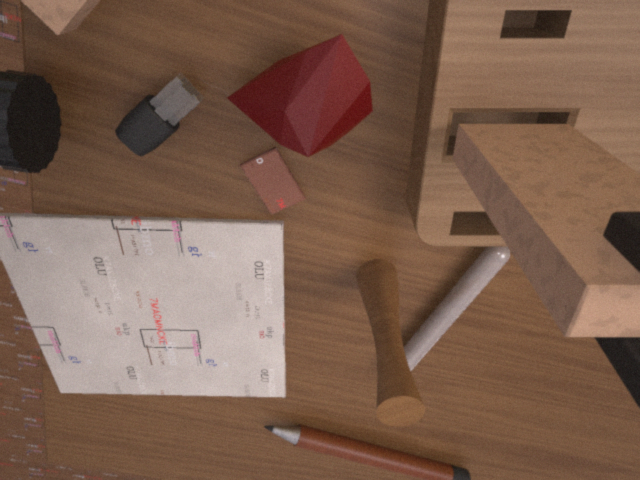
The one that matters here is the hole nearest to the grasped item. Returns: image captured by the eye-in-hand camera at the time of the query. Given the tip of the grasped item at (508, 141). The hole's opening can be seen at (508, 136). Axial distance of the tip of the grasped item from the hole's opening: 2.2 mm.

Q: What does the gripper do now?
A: It's lined up and straight, so push it straight in.
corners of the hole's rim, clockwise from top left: (454, 114), (572, 114), (558, 157), (447, 157)
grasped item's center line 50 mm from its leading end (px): (579, 213)
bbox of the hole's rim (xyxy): [447, 114, 572, 157]
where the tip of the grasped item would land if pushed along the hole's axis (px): (506, 139)
